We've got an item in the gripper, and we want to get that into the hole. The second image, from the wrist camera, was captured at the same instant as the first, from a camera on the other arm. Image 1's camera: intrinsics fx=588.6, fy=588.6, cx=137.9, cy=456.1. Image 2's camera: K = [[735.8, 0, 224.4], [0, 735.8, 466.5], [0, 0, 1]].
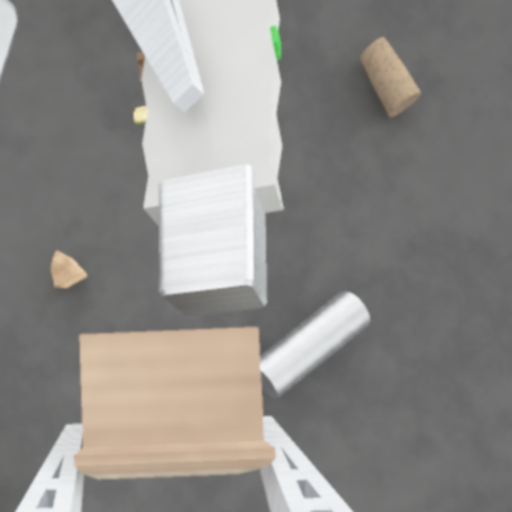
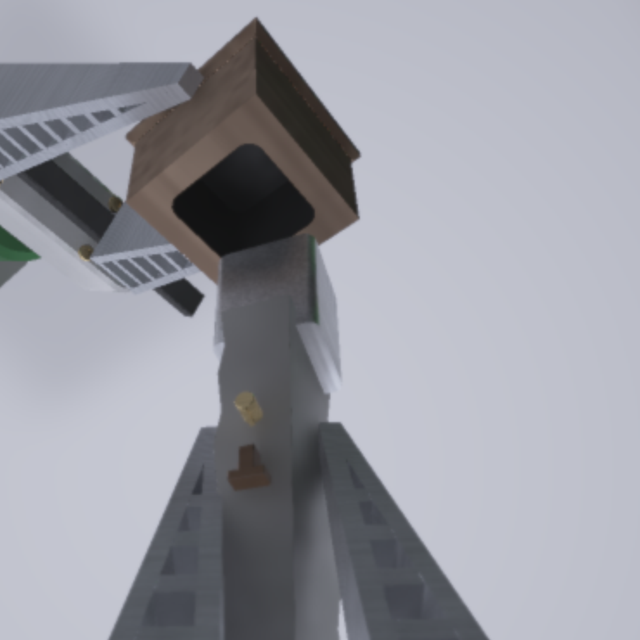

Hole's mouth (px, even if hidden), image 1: (166, 352)
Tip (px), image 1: (215, 301)
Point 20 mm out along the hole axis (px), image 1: (162, 253)
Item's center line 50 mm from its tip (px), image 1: (211, 52)
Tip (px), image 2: (278, 279)
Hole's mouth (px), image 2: (243, 210)
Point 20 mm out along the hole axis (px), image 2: (243, 282)
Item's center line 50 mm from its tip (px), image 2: (279, 516)
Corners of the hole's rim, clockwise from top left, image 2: (164, 205), (251, 136), (321, 216), (236, 273)
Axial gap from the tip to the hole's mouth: 10 mm
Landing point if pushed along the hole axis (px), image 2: (277, 245)
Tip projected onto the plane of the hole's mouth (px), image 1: (217, 350)

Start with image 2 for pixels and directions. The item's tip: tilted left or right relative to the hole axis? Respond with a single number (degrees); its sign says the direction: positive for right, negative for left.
1

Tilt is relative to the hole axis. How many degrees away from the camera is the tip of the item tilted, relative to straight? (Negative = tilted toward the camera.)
-3°

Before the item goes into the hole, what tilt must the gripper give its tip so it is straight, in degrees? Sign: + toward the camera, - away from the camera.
-3°

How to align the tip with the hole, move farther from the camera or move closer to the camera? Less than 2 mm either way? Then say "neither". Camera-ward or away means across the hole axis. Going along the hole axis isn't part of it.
Closer

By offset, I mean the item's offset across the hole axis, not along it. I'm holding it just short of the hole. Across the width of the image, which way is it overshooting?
To the right.

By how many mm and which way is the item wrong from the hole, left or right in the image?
6 mm right

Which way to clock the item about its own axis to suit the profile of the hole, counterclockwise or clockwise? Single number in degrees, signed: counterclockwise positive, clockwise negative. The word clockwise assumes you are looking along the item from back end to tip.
20

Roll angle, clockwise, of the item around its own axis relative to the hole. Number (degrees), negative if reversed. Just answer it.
20

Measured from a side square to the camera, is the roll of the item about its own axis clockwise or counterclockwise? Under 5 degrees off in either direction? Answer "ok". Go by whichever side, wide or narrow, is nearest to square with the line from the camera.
Counterclockwise

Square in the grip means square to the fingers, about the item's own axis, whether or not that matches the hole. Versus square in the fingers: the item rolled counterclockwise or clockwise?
Counterclockwise

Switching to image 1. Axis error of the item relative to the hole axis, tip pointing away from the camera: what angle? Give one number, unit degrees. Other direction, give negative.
2

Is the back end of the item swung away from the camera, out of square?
No
